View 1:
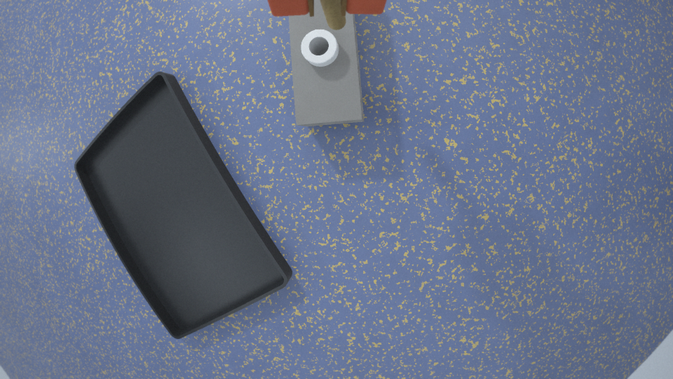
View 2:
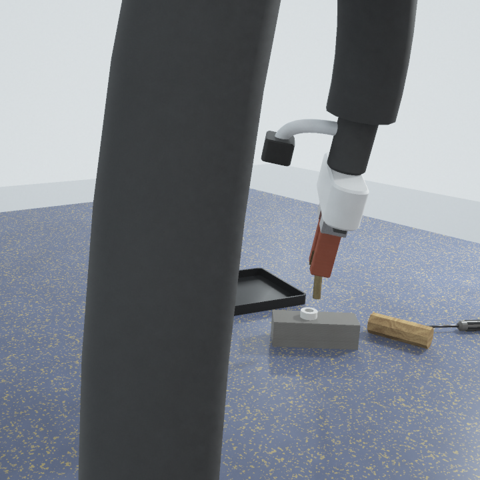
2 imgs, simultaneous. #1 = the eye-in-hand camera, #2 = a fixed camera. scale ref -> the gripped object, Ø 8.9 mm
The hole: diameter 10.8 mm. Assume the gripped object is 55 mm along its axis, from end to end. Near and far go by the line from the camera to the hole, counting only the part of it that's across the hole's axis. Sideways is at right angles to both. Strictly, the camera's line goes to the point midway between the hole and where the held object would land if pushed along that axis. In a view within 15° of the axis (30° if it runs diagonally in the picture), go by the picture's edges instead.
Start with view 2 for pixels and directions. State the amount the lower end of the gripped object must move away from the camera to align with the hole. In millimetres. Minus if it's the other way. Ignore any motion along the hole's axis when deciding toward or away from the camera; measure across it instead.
11.6

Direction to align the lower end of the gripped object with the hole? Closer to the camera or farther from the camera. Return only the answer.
farther

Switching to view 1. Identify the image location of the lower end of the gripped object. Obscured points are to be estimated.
[336, 21]

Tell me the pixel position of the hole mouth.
[318, 46]

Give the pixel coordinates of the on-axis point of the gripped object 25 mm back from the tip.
[331, 1]

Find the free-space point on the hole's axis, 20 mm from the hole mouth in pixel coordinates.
[311, 35]

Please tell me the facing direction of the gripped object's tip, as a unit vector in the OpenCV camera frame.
[0.08, -0.16, 0.98]

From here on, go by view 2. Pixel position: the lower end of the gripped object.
[316, 297]

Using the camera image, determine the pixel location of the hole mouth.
[309, 310]

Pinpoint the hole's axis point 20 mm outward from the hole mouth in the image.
[310, 294]

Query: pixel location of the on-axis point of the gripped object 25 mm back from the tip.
[318, 277]

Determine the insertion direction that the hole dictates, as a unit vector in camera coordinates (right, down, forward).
[-0.04, 0.96, 0.26]

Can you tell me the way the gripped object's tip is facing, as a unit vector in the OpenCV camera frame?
[-0.04, 0.95, 0.31]

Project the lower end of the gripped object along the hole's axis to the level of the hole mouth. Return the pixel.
[315, 314]

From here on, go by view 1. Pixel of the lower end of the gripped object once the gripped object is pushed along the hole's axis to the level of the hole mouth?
[341, 33]

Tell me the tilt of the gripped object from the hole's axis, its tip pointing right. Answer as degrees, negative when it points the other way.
-2

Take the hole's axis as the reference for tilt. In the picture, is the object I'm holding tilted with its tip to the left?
Yes
